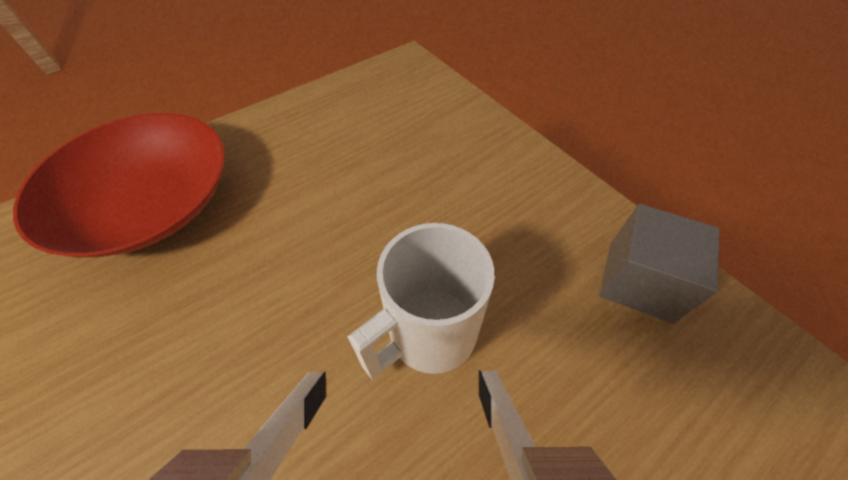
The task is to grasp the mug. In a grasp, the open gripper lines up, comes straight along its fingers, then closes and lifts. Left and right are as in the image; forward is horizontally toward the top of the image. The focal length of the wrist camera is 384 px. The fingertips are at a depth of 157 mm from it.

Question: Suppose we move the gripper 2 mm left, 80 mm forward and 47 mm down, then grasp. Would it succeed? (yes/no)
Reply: yes

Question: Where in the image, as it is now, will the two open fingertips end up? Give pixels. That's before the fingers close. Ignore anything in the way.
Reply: (358, 270) and (456, 269)

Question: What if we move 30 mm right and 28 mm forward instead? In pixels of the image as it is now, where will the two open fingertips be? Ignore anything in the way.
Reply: (402, 319) and (541, 318)

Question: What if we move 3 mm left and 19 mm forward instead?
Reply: (326, 339) and (468, 337)

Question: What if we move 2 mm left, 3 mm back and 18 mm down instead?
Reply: (330, 401) and (471, 400)

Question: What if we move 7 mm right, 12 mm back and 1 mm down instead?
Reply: (340, 416) and (498, 415)

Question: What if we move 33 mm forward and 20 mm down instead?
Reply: (344, 326) and (468, 325)

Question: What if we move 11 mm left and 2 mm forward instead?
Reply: (301, 379) and (451, 378)

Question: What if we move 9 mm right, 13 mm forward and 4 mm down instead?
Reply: (353, 356) and (496, 354)

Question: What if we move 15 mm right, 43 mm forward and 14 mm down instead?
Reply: (375, 302) and (499, 301)
